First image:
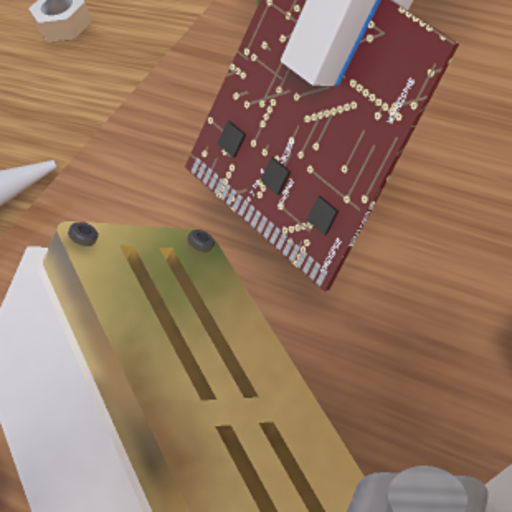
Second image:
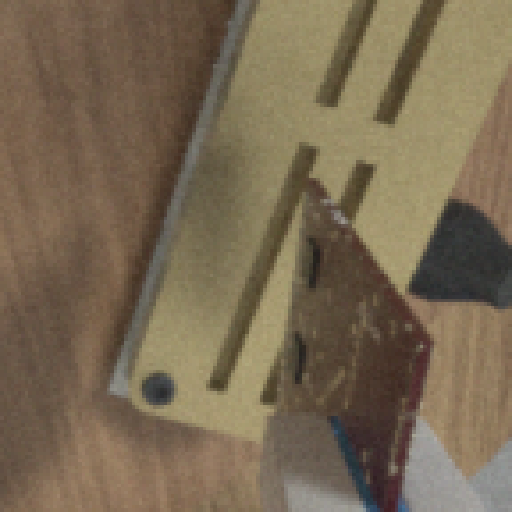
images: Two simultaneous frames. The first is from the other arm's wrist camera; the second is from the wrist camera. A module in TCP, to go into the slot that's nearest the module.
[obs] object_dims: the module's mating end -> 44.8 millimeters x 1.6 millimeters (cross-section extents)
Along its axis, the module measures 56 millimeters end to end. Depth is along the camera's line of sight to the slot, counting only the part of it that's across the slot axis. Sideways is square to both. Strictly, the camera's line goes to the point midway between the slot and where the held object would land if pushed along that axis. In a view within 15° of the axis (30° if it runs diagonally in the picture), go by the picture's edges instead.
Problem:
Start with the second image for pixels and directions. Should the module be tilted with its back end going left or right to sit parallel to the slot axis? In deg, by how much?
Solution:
right, 4 deg

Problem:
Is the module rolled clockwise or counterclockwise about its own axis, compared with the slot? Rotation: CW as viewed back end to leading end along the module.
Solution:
counterclockwise

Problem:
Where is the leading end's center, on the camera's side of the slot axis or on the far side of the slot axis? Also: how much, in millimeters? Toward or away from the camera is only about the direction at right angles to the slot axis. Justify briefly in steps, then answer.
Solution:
The second image: leading end at (291, 324), slot at (259, 275)
The first image: leading end at (252, 226), slot at (205, 317)
Let g be the gap along the axis, d the offset away from the second image's camera, and s the offset to the right in the second image
s ≈ 0.4 mm
In the second image it looks 8.9 mm out along the axis: 0.34 g + 0.94 d = 8.9
In the first image it looks 20.8 mm out along the axis: 0.83 g - 0.02 d - 0.56 s = 20.8
Solving: g = 25.3 mm, d = 0.3 mm
So: far side, 0.3 mm

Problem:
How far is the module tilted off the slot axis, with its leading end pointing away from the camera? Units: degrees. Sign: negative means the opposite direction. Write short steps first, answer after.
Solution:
Leading end at (291, 324)
20 mm back along its center line: (315, 384)
If it were straight, that would be at (322, 376)
The difference has a component of 3.9 px away from the camera
At about 6.7 px/mm, that's 3.9 / 6.7 = 0.6 mm
Its back end leans asin(0.6 / 20) = 2° that way, so its leading end points towards the camera
So: -2

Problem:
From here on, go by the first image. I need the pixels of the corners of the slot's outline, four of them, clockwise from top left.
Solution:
(158, 247), (172, 248), (259, 397), (244, 398)

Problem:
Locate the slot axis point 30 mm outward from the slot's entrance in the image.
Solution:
(263, 208)

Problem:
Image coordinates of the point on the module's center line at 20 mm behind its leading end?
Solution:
(292, 145)

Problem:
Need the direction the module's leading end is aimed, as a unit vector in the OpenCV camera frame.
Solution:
[-0.42, 0.85, 0.31]

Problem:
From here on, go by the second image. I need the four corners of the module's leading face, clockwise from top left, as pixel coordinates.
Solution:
(305, 180), (317, 180), (279, 448), (269, 448)

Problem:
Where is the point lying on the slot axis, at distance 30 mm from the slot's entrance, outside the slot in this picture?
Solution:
(294, 335)

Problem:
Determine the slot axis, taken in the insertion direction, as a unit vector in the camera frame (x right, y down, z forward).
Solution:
[0.00, -0.43, 0.90]

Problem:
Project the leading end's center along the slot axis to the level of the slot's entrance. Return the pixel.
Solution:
(262, 275)

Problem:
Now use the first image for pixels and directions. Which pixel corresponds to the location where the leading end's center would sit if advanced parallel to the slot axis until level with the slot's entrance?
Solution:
(204, 317)

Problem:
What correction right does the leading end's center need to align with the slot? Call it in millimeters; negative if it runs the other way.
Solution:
0.3

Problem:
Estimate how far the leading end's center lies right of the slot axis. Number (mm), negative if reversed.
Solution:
-0.3
